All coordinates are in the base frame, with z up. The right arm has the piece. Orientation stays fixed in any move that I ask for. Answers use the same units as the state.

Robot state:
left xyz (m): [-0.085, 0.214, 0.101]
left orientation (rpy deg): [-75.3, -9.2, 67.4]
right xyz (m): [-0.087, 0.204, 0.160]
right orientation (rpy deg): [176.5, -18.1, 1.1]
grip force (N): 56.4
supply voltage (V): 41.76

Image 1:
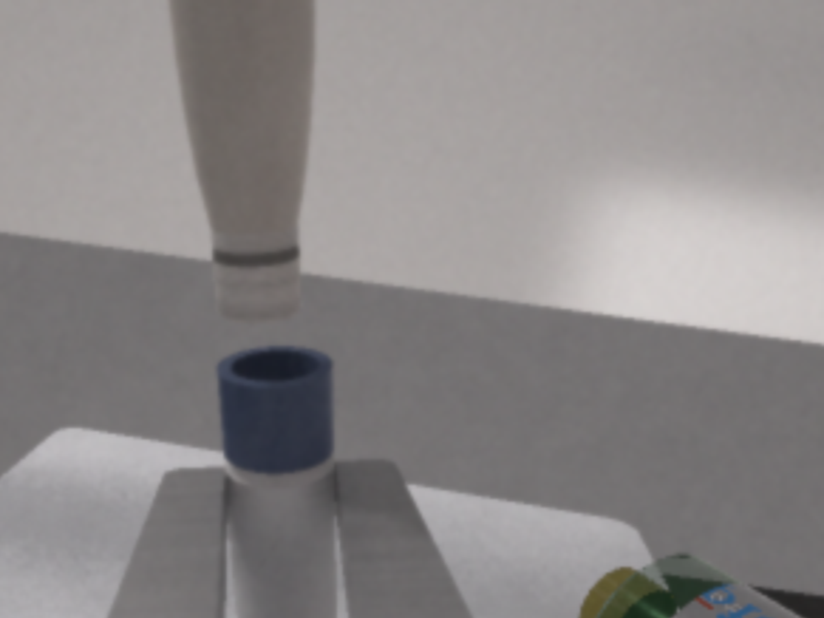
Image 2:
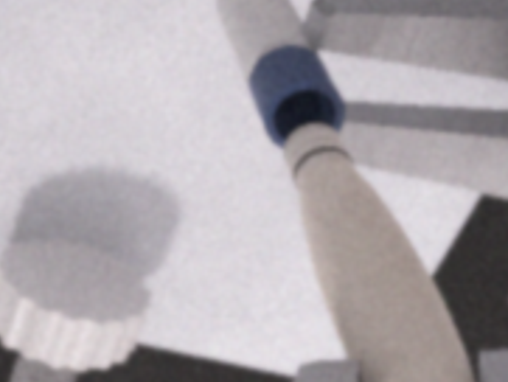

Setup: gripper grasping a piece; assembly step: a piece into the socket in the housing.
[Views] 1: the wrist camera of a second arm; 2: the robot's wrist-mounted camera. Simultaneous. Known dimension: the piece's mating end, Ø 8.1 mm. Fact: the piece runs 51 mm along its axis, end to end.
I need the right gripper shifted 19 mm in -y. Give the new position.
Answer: [-0.087, 0.185, 0.160]
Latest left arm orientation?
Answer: [-75.3, -9.2, 67.4]
